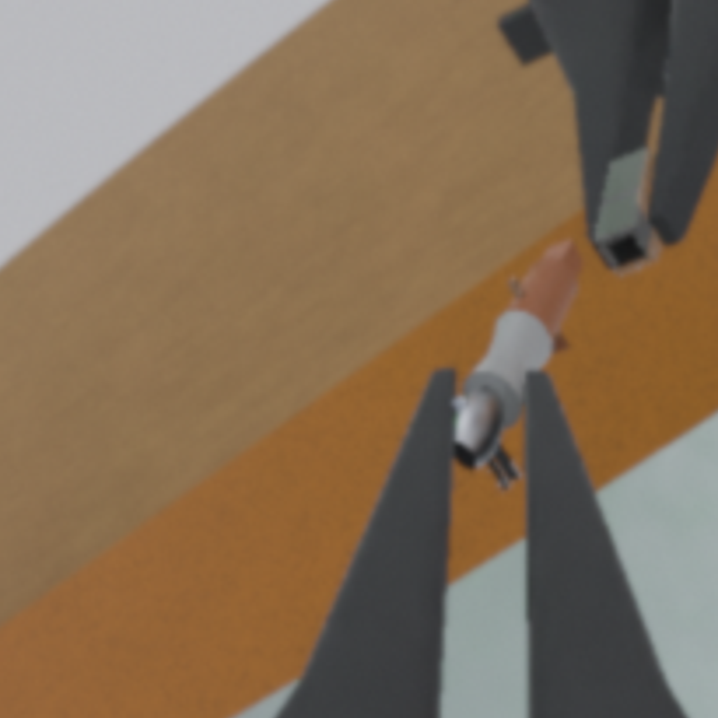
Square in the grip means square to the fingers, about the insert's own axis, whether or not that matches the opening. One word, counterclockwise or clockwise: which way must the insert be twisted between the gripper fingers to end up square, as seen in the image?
clockwise

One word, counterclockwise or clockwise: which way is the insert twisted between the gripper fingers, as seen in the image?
counterclockwise

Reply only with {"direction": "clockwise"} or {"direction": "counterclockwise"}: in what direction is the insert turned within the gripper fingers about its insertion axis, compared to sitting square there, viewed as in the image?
{"direction": "counterclockwise"}

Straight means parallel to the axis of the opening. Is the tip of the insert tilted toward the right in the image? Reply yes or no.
yes

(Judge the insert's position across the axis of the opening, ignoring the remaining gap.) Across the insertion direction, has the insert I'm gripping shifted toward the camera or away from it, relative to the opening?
It has shifted away from the camera.

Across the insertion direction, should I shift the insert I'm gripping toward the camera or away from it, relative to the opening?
I should shift it toward the camera.

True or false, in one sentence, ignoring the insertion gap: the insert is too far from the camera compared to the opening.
True, it is too far from the camera.

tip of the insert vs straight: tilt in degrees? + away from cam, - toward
+6°

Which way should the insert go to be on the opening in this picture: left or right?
right

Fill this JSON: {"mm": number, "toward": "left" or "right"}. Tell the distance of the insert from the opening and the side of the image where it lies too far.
{"mm": 9, "toward": "left"}
